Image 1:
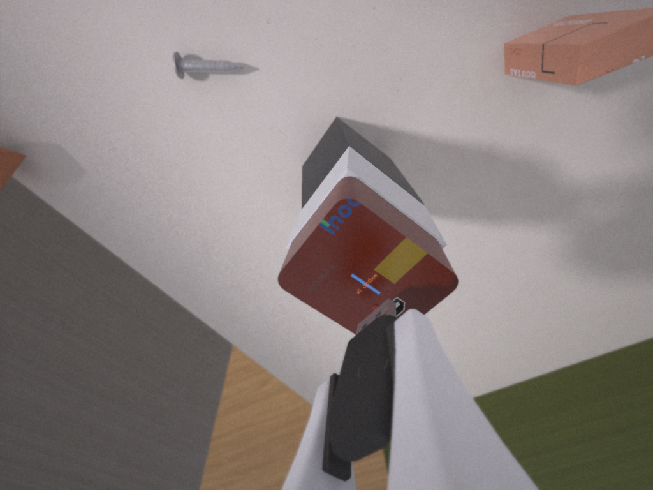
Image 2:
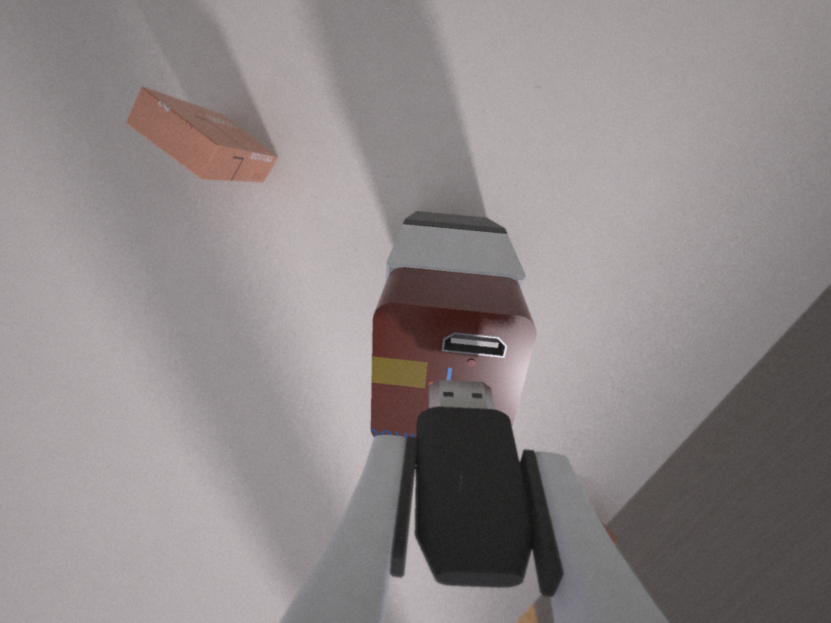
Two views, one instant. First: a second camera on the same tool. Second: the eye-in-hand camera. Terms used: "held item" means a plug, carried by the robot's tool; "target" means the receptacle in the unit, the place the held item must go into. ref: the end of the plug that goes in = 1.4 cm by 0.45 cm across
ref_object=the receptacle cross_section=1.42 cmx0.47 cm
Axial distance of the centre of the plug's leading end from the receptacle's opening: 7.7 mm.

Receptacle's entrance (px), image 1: (387, 315)
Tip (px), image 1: (378, 315)
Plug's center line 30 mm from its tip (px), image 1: (364, 408)
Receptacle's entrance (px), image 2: (474, 344)
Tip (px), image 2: (459, 386)
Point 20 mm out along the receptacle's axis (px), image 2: (480, 402)
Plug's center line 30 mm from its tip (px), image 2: (473, 526)
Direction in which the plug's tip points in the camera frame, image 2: [0.02, -0.61, 0.79]
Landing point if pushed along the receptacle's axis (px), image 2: (459, 366)
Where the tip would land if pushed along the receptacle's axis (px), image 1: (377, 299)
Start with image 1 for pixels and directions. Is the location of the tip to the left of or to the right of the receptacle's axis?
Left
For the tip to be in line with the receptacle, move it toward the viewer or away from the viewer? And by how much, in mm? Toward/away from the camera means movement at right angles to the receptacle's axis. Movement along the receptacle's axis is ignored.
Away, 6.8 mm
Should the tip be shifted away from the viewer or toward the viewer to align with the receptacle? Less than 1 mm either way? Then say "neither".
Away
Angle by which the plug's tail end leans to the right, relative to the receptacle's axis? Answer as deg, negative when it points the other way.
-9
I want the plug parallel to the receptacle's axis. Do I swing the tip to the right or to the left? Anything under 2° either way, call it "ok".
Left
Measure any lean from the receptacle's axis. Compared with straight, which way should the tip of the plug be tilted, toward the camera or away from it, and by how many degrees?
Toward the camera, 3°
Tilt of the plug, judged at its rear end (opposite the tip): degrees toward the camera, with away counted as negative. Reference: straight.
3°
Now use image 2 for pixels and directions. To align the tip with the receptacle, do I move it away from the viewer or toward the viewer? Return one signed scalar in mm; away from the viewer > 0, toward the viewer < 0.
-6.1
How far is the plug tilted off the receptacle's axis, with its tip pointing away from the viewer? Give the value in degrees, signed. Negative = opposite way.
-9
